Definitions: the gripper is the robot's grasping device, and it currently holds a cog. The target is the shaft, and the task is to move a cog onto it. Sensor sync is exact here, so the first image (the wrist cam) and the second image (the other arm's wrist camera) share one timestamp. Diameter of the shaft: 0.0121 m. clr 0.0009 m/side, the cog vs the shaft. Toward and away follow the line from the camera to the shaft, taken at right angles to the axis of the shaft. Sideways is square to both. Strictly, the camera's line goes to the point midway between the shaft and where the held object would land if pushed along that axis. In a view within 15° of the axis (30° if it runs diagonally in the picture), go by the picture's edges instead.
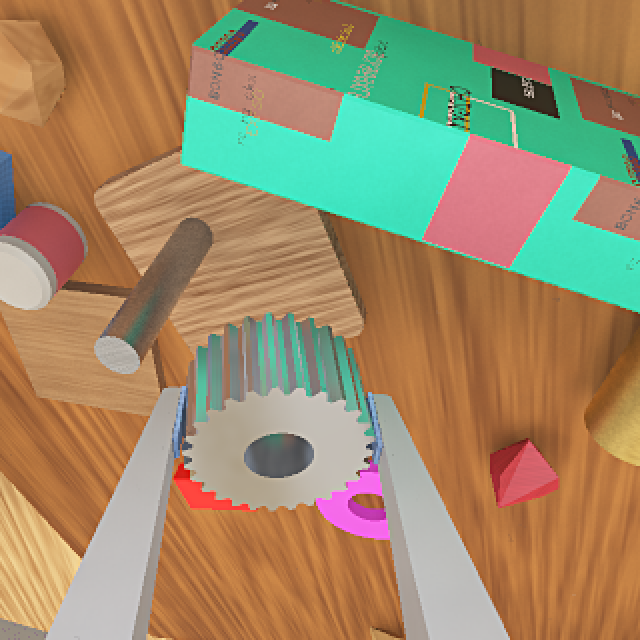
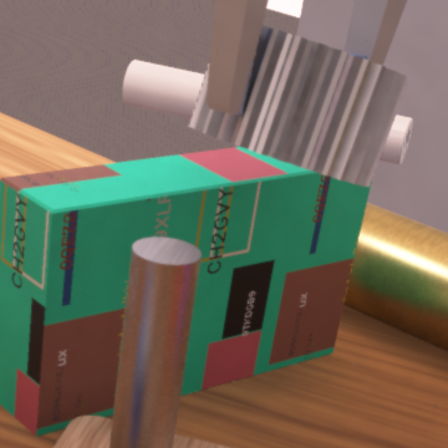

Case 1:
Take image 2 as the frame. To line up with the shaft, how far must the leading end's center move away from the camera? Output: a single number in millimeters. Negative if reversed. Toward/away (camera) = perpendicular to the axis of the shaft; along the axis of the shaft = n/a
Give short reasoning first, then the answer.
Image 2: leading end at (278, 155), shaft at (166, 250)
Image 1: leading end at (272, 381), shaft at (117, 355)
Let g be the gap along the axis, d the offset away from image 2's camera, and s the offset to the right in image 2
s ≈ 17.7 mm
In image 2 it looks 21.2 mm out along the axis: 0.93 g + 0.37 d - 0.02 s = 21.2
In image 1 it looks -13.5 mm out along the axis: 0.76 g - 0.61 d + 0.24 s = -13.5
Solving: g = 7.8 mm, d = 38.8 mm
Final answer: -38.8

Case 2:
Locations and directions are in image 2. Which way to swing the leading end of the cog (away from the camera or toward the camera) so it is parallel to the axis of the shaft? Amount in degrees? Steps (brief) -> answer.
If it were straight, the cog would be seen about 73° from end-on
It's seen about 88° from end-on
Its back end leans 88 - 73 = 15° away from the camera, so its leading end points toward the camera
Final answer: Away, 15°

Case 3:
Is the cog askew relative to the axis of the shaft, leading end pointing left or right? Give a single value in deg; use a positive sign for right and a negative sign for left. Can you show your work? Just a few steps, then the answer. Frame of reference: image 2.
Leading end at (278, 155)
20 mm back along its center line: (313, 54)
If it were straight, that would be at (296, 52)
The difference has a component of 18.2 px right
At about 5.25 px/mm, that's 18.2 / 5.25 = 3.5 mm
Its back end leans asin(3.5 / 20) = 10° that way, so its leading end points left
Final answer: -10
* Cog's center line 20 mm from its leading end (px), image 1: (278, 451)
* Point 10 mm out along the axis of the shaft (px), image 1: (99, 382)
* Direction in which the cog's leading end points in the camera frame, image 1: [-0.05, -0.73, 0.68]
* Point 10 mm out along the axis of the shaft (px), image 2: (174, 195)
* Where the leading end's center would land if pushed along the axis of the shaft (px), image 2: (271, 192)
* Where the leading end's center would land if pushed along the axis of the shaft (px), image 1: (280, 360)

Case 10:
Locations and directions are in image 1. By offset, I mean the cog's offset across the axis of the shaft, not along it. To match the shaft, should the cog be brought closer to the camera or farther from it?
Farther

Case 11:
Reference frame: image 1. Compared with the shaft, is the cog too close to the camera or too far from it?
Too close
